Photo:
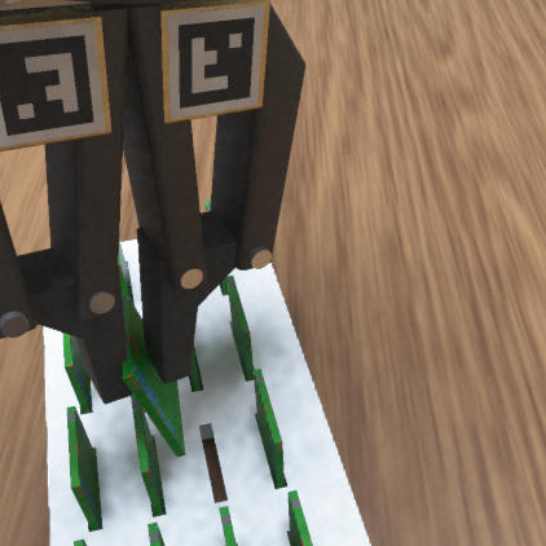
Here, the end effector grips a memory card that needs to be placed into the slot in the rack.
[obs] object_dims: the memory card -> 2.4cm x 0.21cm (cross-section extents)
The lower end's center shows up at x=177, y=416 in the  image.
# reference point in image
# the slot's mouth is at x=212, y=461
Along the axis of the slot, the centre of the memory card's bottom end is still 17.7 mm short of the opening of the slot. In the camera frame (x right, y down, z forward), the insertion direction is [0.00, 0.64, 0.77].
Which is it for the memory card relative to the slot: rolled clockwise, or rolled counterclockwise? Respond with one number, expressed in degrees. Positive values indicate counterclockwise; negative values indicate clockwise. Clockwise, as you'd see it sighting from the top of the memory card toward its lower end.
-3
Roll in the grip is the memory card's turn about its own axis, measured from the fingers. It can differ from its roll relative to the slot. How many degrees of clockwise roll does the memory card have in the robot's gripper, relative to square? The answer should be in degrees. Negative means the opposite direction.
21
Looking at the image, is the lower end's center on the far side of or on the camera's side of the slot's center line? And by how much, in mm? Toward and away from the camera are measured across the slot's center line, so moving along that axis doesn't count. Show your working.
Lower end at x=177, y=416, slot at x=212, y=461
Gap along the axis ≈ 17.7 mm
Pushed straight in, it lands at x=187, y=457
Its miss has a component of 10.1 px away from the camera
Scale that way ≈ 3.1 px/mm
Offset = 10.1 / 3.1 = 3.3 mm
Answer: 3.3 mm to the far side
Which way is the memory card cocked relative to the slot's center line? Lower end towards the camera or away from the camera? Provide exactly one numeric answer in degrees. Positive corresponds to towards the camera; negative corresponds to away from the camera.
-1
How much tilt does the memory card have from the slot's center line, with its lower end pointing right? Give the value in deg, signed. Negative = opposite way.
12
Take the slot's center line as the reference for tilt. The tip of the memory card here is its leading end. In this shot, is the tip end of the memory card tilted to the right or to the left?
It's tilted to the right.
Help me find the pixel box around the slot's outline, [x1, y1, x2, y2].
[198, 423, 228, 503]
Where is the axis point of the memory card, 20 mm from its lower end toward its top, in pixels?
x=146, y=367
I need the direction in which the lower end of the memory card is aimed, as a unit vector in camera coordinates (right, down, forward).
[0.20, 0.58, 0.79]
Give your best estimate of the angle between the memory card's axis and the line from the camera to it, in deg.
40
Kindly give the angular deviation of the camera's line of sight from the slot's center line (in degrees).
35
